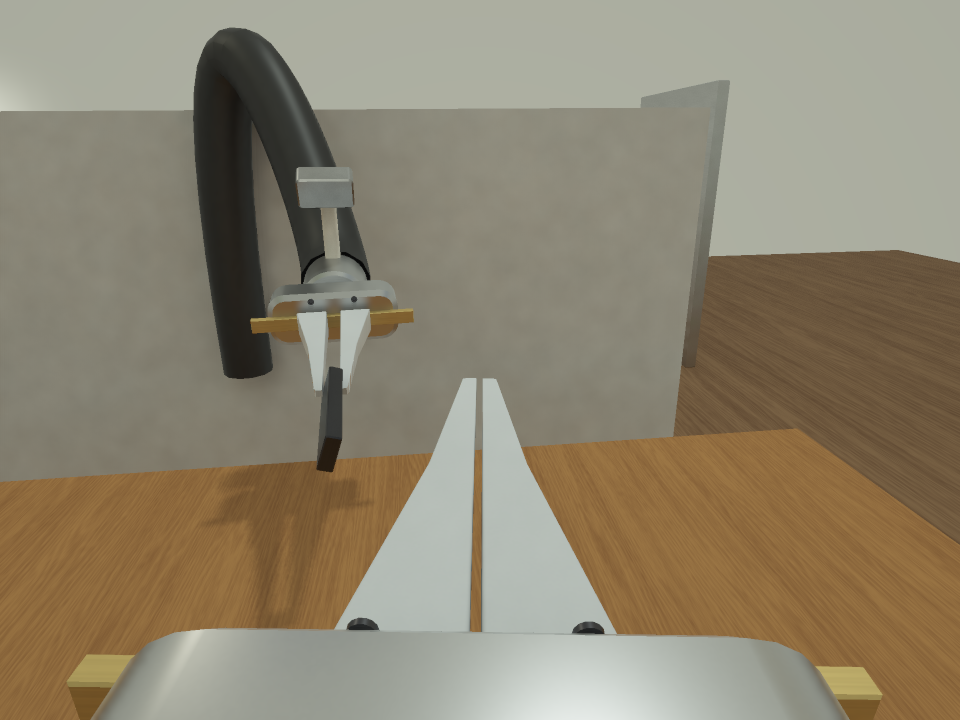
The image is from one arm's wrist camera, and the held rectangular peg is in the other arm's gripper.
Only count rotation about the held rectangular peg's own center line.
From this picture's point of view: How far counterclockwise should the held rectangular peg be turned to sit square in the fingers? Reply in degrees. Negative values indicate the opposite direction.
19
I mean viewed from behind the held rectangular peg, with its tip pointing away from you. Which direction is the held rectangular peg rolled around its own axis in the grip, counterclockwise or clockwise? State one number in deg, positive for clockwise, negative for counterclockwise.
-19
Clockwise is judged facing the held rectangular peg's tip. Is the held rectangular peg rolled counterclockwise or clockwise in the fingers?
Clockwise
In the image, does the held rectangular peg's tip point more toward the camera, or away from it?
Toward
